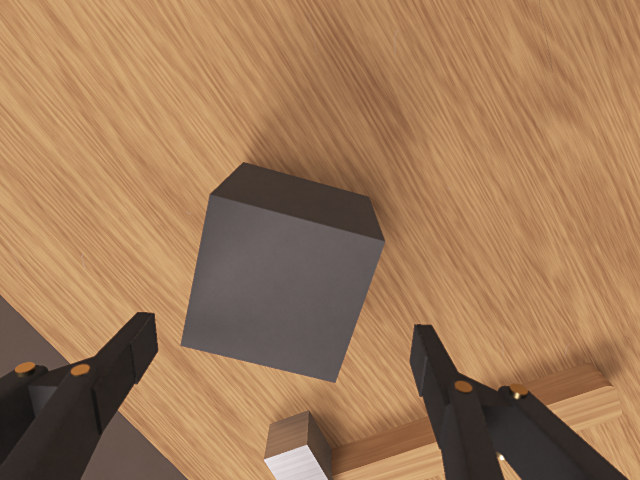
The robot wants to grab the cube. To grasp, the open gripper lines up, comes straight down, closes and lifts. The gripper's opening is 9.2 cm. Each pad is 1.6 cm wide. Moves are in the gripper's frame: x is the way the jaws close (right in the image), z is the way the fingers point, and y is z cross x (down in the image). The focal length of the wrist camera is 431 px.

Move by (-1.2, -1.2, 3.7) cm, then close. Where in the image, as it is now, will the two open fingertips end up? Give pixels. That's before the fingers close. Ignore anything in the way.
(157, 260) and (371, 269)

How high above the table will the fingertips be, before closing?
3.4 cm

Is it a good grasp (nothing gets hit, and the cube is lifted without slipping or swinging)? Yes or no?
Yes

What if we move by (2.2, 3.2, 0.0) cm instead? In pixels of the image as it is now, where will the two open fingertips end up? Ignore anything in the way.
(220, 406) and (458, 416)

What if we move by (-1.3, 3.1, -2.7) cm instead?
(96, 457) and (377, 469)

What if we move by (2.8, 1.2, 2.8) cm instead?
(248, 323) and (461, 332)

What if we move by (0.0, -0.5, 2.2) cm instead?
(176, 291) and (402, 301)
